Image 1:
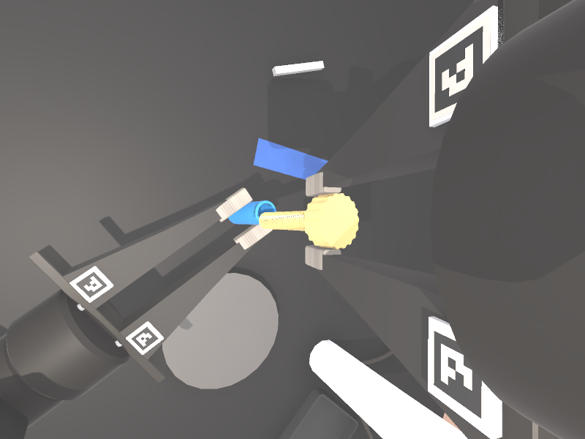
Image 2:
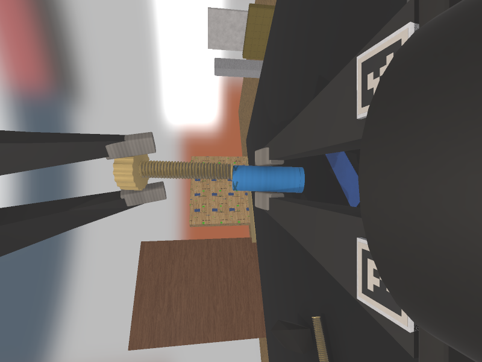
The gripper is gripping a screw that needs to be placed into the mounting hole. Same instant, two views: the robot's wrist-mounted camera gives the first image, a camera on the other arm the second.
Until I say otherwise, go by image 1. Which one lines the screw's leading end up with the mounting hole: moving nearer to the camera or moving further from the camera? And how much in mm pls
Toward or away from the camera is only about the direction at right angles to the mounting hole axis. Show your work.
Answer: Image 1: tip at (265, 220), mounting hole at (266, 212)
Image 2: tip at (232, 171), mounting hole at (233, 177)
Let g be the gap along the axis, d the offset away from image 1's camera, and s the offset downward in image 1
s ≈ 5.6 mm
In image 1 it looks -0.7 mm out along the axis: 0.52 g + 0.85 d - 0.02 s = -0.7
In image 2 it looks 0.3 mm out along the axis: 1.0 g - 0.04 d + 0.03 s = 0.3
Solving: g = 0.1 mm, d = -0.8 mm
=> 0.8 mm further

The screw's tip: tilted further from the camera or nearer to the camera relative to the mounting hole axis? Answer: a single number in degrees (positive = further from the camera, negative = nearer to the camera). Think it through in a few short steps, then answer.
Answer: Tip at (265, 220)
50 mm back along its center line: (311, 220)
If it were straight, that would be at (311, 220)
The difference has a component of 0.0 px further from the camera
At about 1.34 px/mm, that's 0.0 / 1.34 = 0.0 mm
Its back end leans asin(0.0 / 50) = 0° that way
=> 0
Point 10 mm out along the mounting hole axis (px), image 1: (274, 212)
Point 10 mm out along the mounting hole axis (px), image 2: (218, 177)
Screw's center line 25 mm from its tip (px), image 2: (195, 170)
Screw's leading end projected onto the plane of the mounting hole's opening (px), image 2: (232, 171)
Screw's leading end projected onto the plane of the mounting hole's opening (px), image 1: (265, 220)
